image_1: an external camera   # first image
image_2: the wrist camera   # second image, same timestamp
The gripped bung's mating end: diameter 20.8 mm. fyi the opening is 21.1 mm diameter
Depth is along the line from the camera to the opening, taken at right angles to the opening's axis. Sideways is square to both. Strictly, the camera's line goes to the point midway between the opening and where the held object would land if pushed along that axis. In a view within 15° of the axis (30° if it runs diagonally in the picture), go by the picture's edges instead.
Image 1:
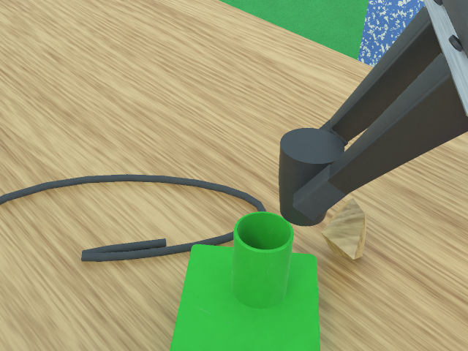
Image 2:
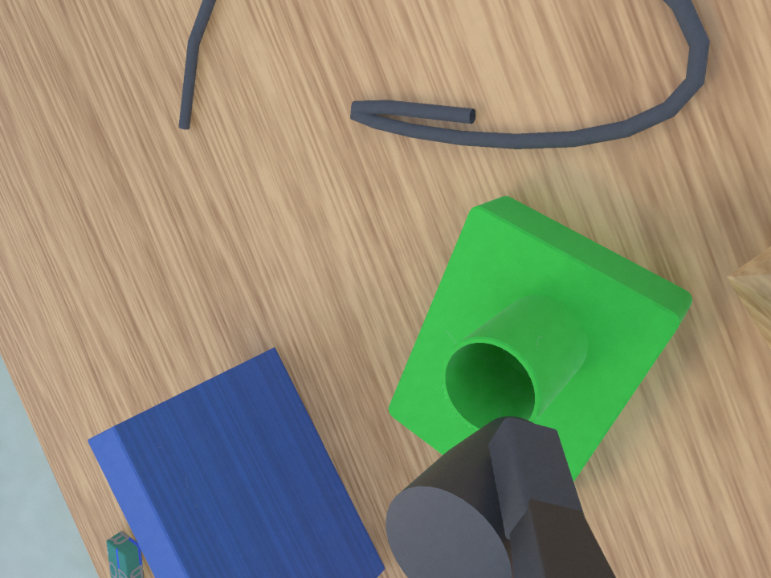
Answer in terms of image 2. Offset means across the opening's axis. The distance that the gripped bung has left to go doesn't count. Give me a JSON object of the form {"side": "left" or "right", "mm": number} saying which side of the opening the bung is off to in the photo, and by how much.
{"side": "right", "mm": 13.6}
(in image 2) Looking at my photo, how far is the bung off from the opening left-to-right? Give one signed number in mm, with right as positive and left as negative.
+13.6 mm
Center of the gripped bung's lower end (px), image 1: [302, 210]
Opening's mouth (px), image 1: [263, 230]
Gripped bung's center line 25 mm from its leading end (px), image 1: [310, 156]
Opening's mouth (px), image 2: [488, 388]
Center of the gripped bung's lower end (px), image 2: [519, 457]
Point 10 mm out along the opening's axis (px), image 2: [467, 408]
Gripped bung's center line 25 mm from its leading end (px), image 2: [459, 533]
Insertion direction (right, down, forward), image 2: [0.56, -0.27, 0.78]
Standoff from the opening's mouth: 12.3 mm
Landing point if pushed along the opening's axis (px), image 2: [542, 428]
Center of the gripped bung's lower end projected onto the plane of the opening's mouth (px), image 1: [299, 234]
